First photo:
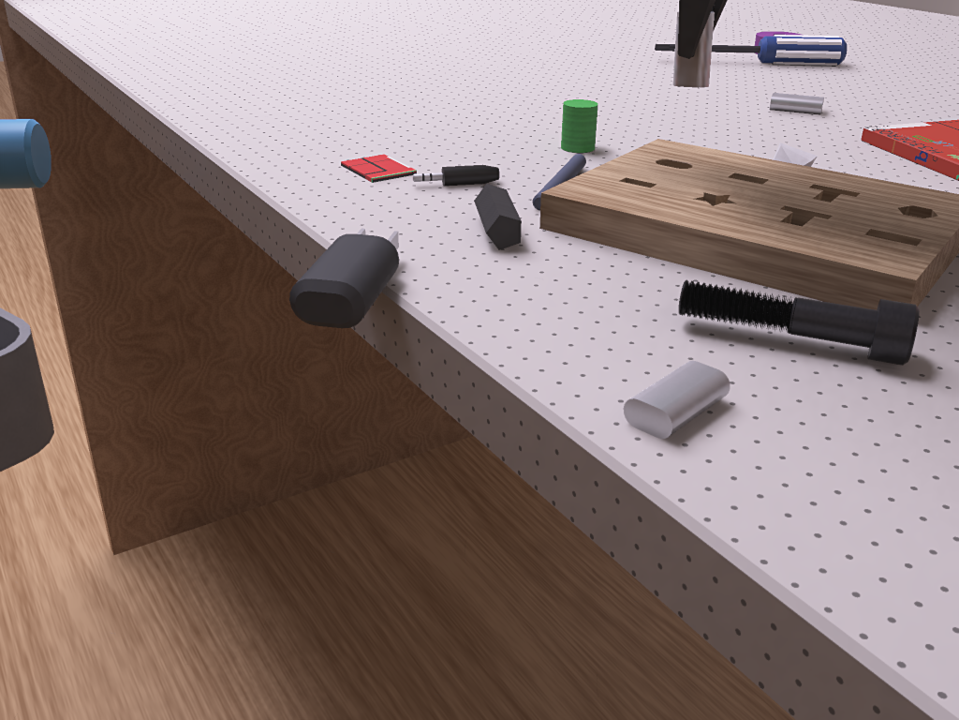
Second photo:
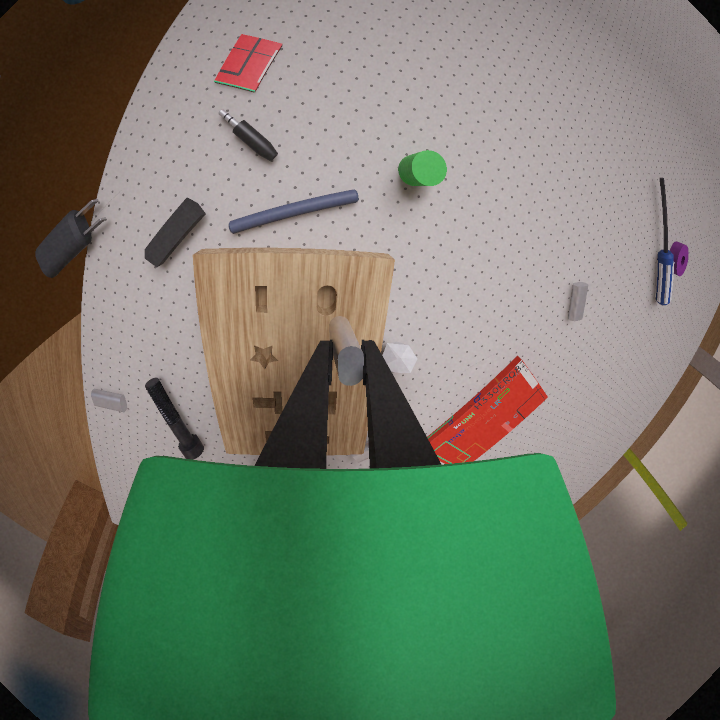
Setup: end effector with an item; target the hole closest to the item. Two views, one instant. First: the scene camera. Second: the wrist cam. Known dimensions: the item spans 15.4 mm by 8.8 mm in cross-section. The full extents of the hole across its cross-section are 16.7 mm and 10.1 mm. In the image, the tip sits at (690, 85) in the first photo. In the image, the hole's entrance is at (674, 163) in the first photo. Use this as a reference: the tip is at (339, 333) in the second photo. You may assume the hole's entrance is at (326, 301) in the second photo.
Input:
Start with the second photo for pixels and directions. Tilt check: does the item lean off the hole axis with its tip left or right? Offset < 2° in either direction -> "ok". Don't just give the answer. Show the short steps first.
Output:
Tip at (339, 333)
20 mm back along its center line: (346, 354)
If it were straight, that would be at (344, 357)
The difference has a component of 2.5 px right
At about 2.73 px/mm, that's 2.5 / 2.73 = 0.9 mm
Its back end leans asin(0.9 / 20) = 3° that way, so its tip points left
Final answer: Left

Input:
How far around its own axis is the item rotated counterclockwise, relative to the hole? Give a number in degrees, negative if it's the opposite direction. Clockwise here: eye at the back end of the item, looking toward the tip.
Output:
6

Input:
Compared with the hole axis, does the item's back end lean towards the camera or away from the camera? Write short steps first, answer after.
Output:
Tip at (339, 333)
20 mm back along its center line: (346, 354)
If it were straight, that would be at (344, 357)
The difference has a component of 2.8 px towards the camera
At about 2.33 px/mm, that's 2.8 / 2.33 = 1.2 mm
Its back end leans asin(1.2 / 20) = 3° that way, so its tip points away from the camera
Final answer: Towards

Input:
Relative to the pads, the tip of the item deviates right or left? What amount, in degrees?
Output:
9° left

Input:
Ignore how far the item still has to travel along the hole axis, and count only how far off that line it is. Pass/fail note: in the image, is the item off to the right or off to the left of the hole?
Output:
Off to the right

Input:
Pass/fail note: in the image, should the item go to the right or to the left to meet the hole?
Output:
To the left

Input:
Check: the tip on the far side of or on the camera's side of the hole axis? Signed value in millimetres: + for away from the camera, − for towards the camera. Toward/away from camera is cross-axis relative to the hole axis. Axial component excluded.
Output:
2.7
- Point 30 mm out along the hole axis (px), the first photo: (682, 94)
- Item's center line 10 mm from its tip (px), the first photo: (692, 61)
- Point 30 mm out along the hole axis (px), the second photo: (330, 325)
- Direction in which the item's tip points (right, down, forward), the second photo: [-0.17, -0.44, 0.88]
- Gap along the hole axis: 33.4 mm
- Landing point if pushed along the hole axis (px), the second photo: (333, 304)
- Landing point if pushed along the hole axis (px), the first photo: (681, 162)

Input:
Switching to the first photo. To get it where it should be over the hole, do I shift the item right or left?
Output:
left

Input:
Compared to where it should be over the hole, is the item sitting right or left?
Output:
right

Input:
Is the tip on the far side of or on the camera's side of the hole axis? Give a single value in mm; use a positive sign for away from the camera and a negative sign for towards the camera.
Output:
2.7

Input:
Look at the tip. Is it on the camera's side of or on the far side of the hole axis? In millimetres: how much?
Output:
2.7 mm to the far side
